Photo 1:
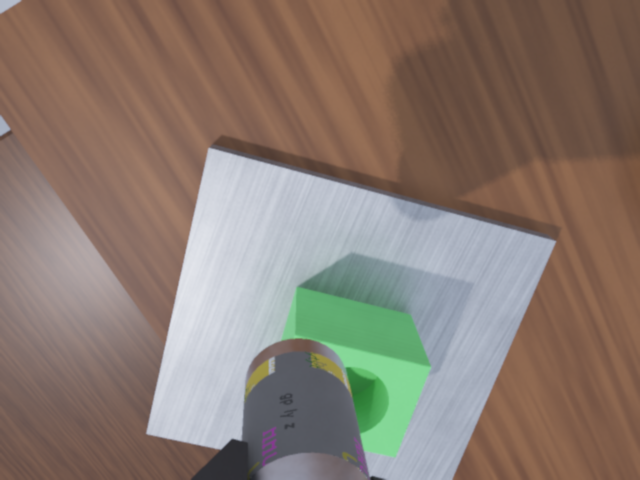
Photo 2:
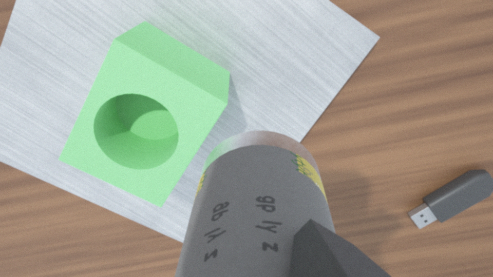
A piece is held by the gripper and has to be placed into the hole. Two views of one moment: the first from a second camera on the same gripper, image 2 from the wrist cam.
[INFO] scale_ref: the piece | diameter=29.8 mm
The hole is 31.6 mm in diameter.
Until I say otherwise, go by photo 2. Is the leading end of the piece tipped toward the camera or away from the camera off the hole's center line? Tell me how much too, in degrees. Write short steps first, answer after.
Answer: Leading end at (260, 178)
20 mm back along its center line: (260, 233)
If it were straight, that would be at (265, 229)
The difference has a component of 4.7 px away from the camera
At about 3.96 px/mm, that's 4.7 / 3.96 = 1.2 mm
Its rear end leans asin(1.2 / 20) = 3° that way, so its leading end points toward the camera
Final answer: Toward, 3°
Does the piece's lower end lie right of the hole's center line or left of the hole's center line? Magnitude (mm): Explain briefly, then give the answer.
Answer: Leading end at (260, 178), hole at (136, 133)
Gap along the axis ≈ 44.6 mm
Pushed straight in, it lands at (253, 113)
Its miss has a component of 107.3 px right
Scale that way ≈ 2.71 px/mm
Offset = 107.3 / 2.71 = 39.6 mm
Final answer: Right, 39.6 mm
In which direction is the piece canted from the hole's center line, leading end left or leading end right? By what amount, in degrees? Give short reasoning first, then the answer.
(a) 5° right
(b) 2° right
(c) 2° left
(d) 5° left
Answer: Leading end at (260, 178)
20 mm back along its center line: (260, 233)
If it were straight, that would be at (265, 229)
The difference has a component of 3.7 px left
At about 4.69 px/mm, that's 3.7 / 4.69 = 0.8 mm
Its rear end leans asin(0.8 / 20) = 2° that way, so its leading end points right
Final answer: b
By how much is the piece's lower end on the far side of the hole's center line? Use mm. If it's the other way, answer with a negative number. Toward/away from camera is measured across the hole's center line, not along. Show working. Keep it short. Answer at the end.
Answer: Photo 2: leading end at (260, 178), hole at (136, 133)
Photo 1: leading end at (296, 378), hole at (349, 402)
Let g be the gap along the axis, d the offset away from photo 2's camera, and s the offset to the right in photo 2
s ≈ 39.6 mm
In photo 2 it looks -5.3 mm out along the axis: 0.49 g + 0.84 d - 0.25 s = -5.3
In photo 1 it looks -14.6 mm across the axis (right is positive): 0.99 d + 0.14 s = -14.6
Solving: g = 44.3 mm, d = -20.3 mm
Final answer: -20.3
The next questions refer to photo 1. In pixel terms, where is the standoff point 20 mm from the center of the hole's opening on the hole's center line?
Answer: (353, 435)
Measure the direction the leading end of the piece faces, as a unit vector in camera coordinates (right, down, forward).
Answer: [-0.09, -0.37, 0.93]
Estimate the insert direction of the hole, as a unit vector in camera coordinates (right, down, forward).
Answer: [-0.03, -0.33, 0.94]
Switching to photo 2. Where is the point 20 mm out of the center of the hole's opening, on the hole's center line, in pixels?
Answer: (120, 159)
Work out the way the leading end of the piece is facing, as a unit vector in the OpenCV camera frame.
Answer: [0.03, -0.47, 0.88]
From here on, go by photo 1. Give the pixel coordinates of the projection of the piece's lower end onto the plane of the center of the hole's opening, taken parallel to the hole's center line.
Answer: (297, 310)
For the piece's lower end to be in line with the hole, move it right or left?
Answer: Right
